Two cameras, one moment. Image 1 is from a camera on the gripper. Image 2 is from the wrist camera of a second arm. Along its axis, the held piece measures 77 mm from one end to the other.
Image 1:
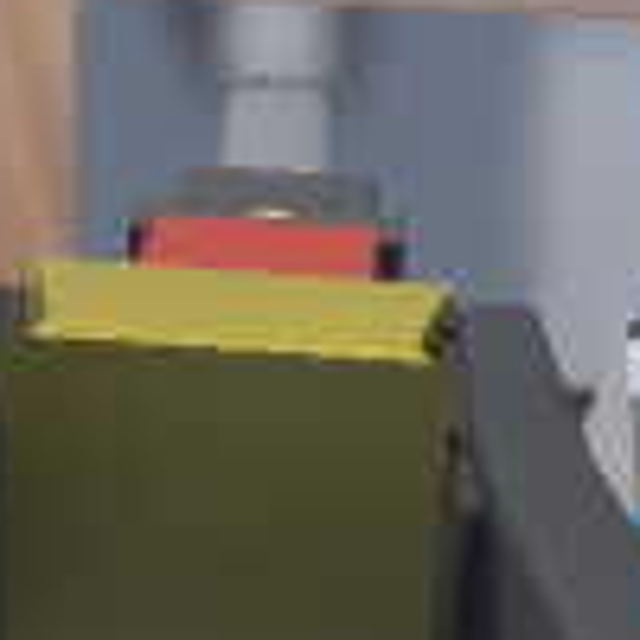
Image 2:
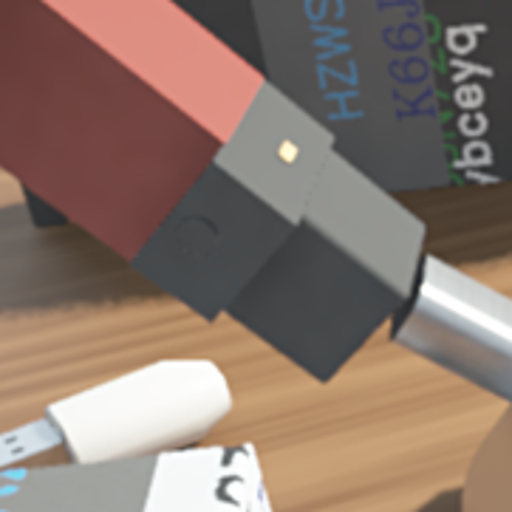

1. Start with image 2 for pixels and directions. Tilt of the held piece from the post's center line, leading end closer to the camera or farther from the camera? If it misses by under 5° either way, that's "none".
none
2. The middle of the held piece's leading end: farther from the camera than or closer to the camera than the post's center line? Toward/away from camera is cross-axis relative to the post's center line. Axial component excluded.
Farther
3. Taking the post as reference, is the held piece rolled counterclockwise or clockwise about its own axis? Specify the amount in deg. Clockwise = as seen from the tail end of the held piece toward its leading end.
0°
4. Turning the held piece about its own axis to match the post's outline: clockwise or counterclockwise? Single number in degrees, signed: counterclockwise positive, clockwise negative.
0
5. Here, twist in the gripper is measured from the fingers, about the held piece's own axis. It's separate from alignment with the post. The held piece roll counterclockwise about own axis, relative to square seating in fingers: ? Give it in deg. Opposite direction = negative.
0
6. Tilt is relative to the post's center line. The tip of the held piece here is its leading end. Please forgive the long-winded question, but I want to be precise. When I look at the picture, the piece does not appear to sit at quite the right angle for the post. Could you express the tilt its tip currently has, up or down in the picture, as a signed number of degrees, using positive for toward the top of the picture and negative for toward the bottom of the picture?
-10°
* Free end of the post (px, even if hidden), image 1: [278, 211]
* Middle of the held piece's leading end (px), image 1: [277, 246]
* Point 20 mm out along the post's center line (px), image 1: [278, 297]
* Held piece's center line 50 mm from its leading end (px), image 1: [241, 405]
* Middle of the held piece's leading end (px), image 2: [376, 304]
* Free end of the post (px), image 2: [407, 297]
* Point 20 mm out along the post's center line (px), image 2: [251, 215]
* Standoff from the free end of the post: 3 mm
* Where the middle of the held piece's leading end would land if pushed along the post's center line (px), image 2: [396, 314]
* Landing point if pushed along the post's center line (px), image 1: [277, 235]
